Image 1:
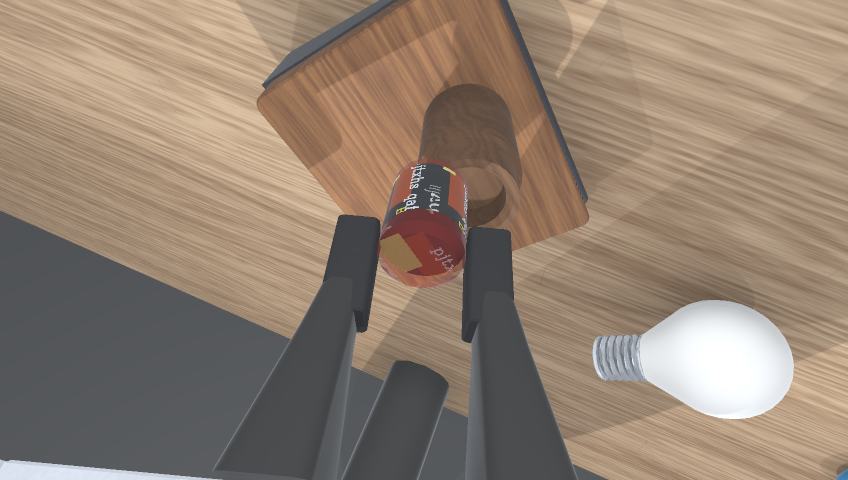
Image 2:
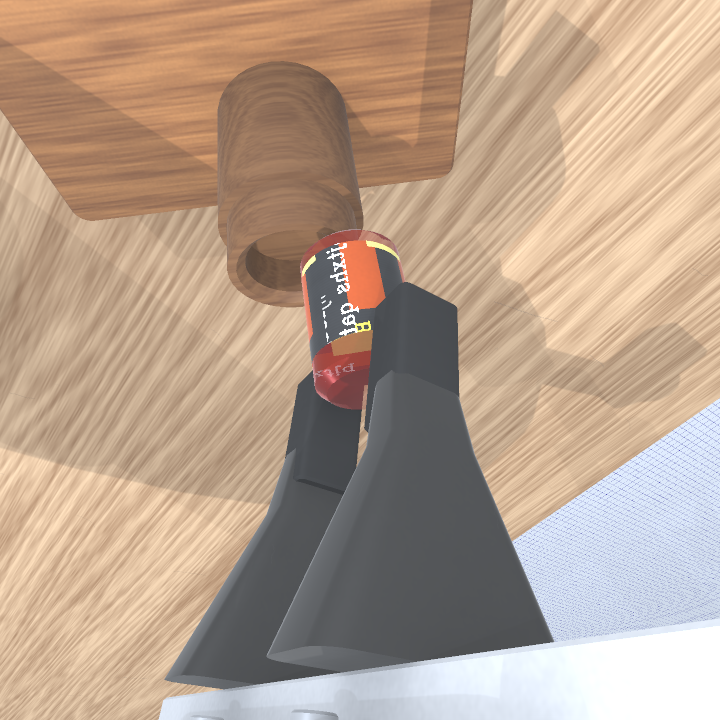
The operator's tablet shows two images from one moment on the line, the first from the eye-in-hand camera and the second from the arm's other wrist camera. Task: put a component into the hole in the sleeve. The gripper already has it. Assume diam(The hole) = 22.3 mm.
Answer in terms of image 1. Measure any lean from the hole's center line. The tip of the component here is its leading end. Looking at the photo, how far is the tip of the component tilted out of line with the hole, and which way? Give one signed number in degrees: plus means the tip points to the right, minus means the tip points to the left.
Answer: 2°

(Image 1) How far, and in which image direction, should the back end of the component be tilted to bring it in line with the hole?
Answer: 2° to the right

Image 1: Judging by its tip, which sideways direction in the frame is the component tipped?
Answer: Right

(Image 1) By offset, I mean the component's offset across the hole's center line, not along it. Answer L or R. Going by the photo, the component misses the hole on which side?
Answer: L

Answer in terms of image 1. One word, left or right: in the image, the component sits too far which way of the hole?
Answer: left

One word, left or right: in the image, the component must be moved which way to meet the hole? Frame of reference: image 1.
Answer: right

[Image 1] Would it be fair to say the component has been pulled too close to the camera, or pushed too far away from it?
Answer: pulled

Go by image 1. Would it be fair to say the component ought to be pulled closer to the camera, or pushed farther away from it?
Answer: pushed

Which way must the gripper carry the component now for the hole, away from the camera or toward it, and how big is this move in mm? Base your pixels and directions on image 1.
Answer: Away from the camera, 7.5 mm.
